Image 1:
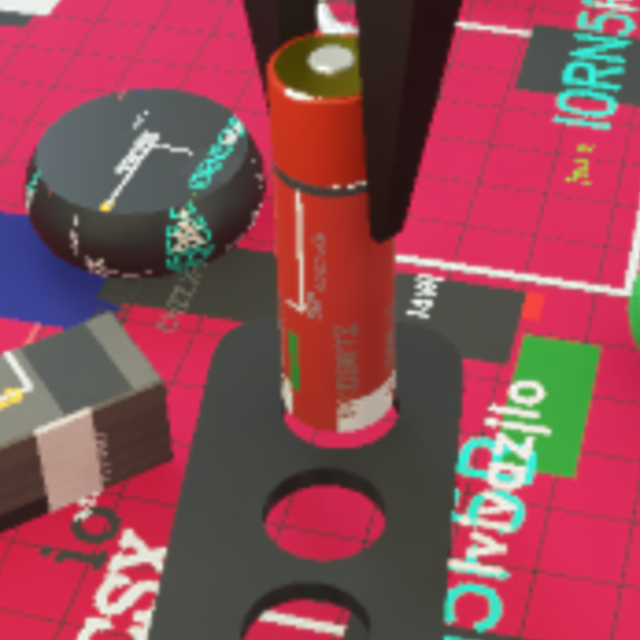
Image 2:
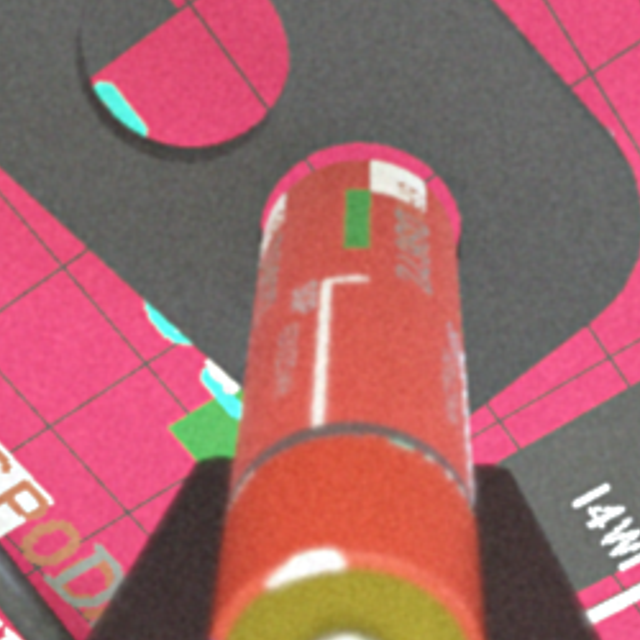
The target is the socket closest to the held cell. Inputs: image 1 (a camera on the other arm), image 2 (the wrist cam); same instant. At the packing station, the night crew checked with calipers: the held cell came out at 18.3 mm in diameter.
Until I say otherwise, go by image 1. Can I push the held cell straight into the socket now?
Yes. It's lined up and straight, so push it straight in.

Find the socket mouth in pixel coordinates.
(340, 406)

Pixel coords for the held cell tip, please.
(338, 394)

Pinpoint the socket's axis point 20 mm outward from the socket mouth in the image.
(339, 316)

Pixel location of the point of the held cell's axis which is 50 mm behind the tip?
(333, 150)

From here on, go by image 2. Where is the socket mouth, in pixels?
(360, 240)

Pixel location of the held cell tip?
(359, 250)

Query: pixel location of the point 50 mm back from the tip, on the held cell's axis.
(350, 543)

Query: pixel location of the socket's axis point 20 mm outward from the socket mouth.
(357, 337)

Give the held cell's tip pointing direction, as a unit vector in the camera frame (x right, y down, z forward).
[0.04, -0.60, 0.80]

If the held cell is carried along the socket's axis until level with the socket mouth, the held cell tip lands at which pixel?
(359, 236)

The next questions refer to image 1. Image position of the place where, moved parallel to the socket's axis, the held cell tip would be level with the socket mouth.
(339, 407)
